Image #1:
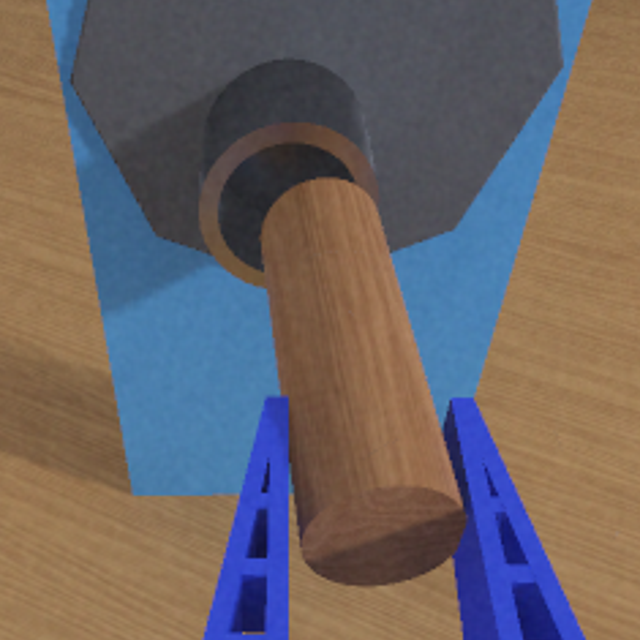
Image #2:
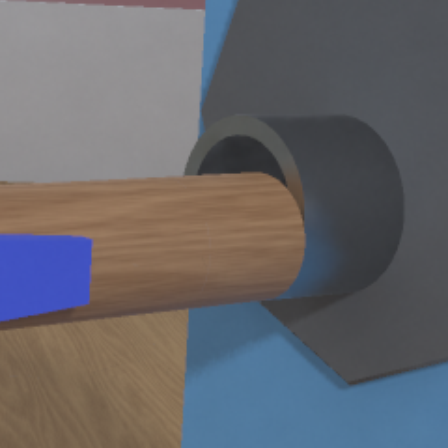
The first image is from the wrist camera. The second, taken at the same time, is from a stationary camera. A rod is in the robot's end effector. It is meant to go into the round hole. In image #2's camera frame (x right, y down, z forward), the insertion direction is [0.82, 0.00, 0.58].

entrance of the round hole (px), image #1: [288, 213]
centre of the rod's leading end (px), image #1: [319, 235]
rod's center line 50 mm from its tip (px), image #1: [348, 373]
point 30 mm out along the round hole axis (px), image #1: [293, 290]
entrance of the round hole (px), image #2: [239, 208]
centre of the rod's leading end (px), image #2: [258, 236]
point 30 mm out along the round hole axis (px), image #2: [136, 213]
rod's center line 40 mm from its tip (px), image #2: [123, 247]
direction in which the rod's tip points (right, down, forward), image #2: [0.78, -0.01, 0.62]
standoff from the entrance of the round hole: 1.0 mm
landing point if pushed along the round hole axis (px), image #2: [261, 236]
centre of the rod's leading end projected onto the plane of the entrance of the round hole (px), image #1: [319, 232]
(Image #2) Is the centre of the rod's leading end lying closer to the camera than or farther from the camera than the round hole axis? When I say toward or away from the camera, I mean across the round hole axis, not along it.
closer
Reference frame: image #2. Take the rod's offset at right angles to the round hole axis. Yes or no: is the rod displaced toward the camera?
Yes
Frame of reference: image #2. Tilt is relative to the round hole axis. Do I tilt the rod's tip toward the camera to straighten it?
Yes.
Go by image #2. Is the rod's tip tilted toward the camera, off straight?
No.
